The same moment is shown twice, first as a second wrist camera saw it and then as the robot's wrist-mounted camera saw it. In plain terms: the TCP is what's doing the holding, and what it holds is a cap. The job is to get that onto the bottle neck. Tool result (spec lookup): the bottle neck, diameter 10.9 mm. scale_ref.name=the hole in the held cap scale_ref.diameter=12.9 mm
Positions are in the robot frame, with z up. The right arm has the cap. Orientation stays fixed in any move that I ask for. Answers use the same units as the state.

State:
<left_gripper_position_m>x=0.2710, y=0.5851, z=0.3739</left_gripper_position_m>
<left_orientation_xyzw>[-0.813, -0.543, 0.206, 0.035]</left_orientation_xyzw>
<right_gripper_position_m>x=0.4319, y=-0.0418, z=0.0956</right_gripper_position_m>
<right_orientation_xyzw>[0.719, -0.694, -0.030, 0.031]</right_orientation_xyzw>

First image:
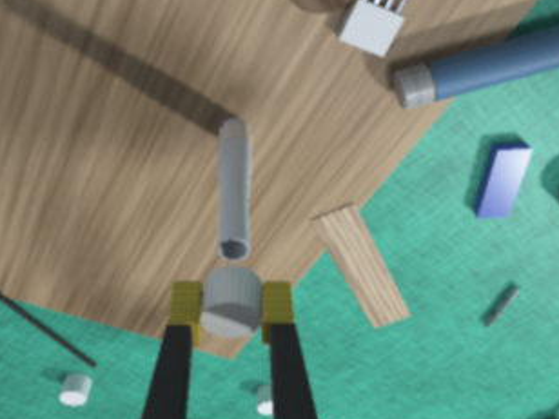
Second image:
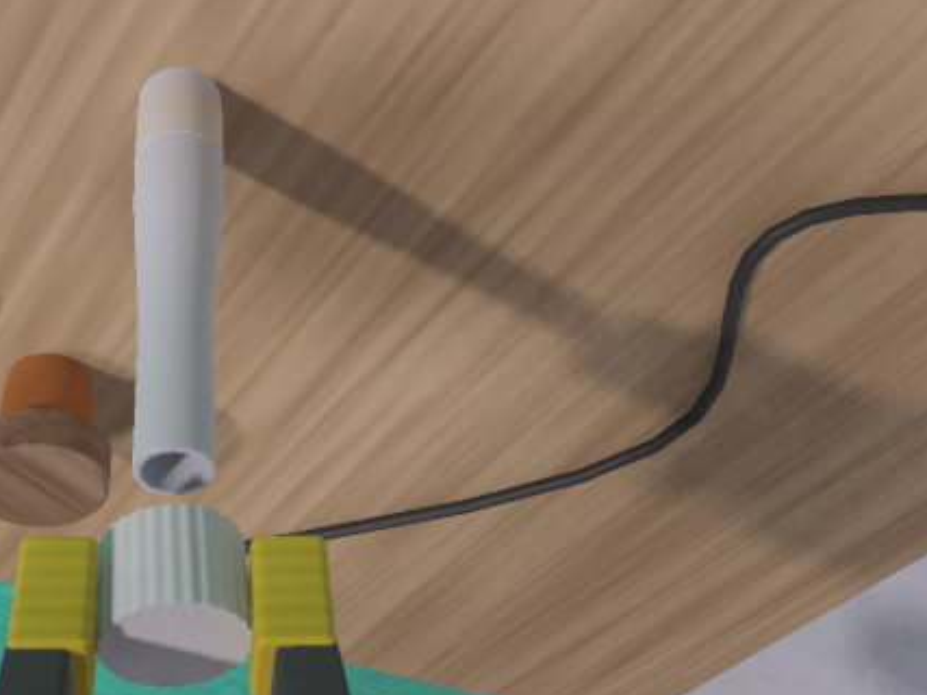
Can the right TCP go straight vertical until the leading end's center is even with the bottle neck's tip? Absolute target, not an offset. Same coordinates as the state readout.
x=0.4319, y=-0.0418, z=0.0830

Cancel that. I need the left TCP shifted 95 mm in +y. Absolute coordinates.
x=0.2710, y=0.6801, z=0.3739
